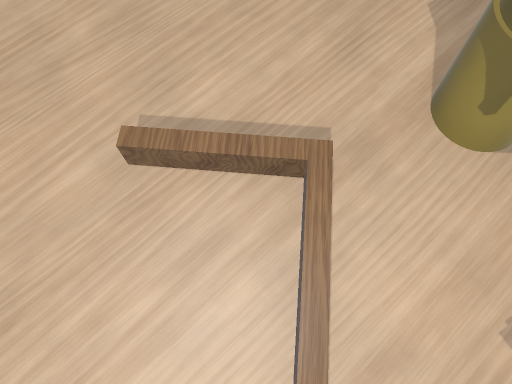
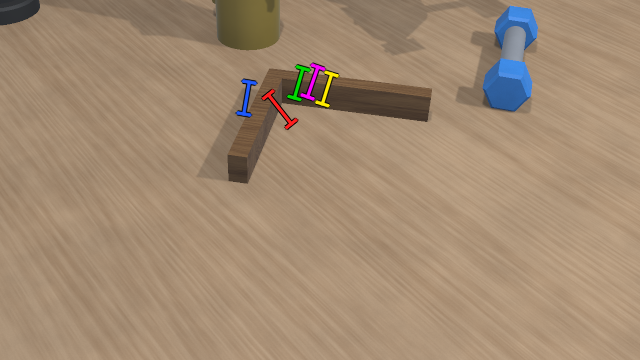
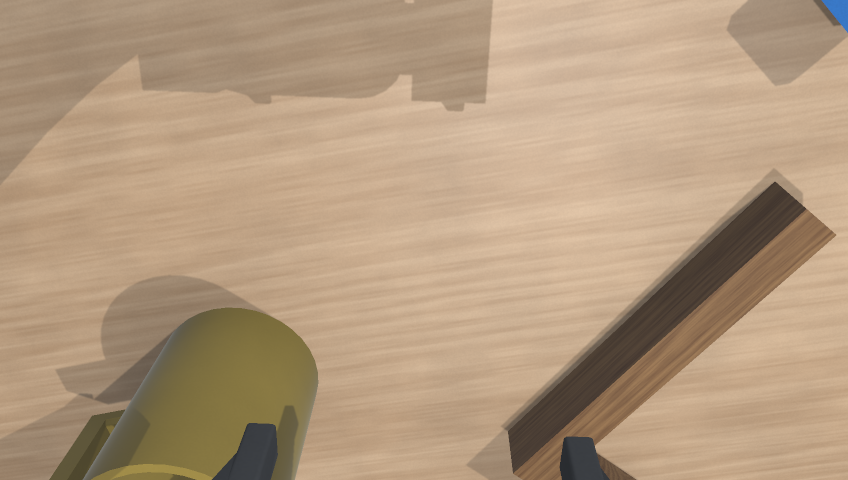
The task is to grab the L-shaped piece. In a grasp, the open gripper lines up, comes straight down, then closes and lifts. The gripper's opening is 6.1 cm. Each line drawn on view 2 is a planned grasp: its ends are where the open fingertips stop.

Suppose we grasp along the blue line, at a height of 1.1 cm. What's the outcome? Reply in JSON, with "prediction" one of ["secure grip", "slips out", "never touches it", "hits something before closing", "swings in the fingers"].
{"prediction": "never touches it"}
